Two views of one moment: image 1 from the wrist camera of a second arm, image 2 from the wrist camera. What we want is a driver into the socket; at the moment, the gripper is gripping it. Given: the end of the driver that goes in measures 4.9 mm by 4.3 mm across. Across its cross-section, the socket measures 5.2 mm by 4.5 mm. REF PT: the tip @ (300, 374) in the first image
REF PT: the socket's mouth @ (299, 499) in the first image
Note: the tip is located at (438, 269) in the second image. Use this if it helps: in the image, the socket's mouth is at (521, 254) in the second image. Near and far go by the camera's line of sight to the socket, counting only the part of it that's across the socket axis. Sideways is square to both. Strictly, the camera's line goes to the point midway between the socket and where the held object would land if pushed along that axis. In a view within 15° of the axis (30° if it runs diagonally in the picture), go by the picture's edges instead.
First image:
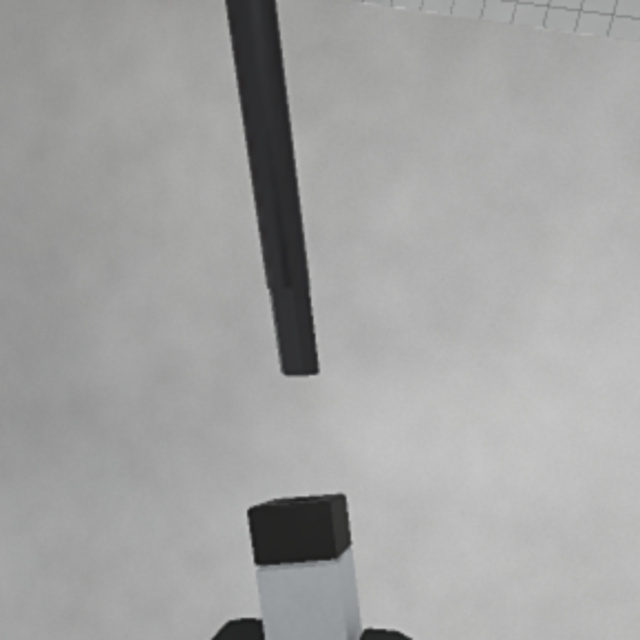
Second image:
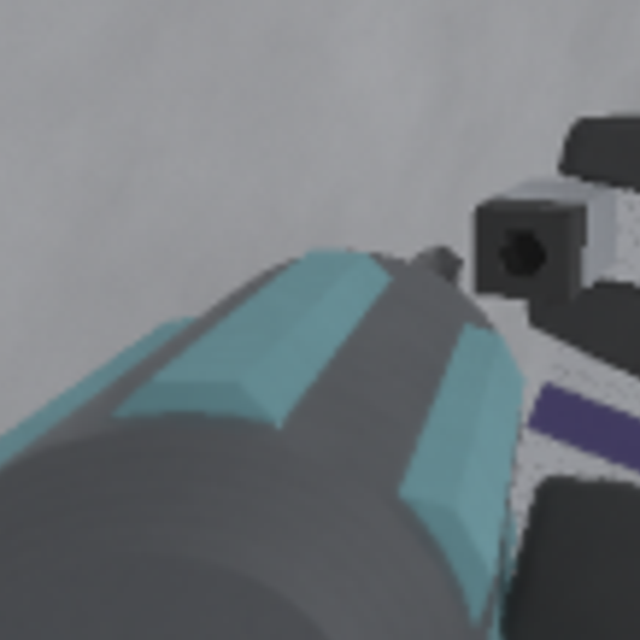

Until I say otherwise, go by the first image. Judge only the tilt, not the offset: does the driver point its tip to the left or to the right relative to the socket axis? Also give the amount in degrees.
1° right

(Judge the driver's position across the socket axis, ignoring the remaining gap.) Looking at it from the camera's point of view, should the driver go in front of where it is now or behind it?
front

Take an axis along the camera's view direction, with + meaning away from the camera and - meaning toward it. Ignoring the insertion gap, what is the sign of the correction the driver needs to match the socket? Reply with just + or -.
-

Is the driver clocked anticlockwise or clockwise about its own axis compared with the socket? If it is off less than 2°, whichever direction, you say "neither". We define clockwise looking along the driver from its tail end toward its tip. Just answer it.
anticlockwise

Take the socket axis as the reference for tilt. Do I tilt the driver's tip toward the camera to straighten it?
Yes.

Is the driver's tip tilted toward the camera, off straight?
No.

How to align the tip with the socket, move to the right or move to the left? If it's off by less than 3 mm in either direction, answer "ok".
ok
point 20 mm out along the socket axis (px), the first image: (278, 331)
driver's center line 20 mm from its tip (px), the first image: (276, 192)
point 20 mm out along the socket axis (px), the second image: (462, 293)
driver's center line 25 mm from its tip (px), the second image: (409, 317)
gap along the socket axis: 15 mm
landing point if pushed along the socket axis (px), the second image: (485, 242)
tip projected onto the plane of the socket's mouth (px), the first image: (315, 496)
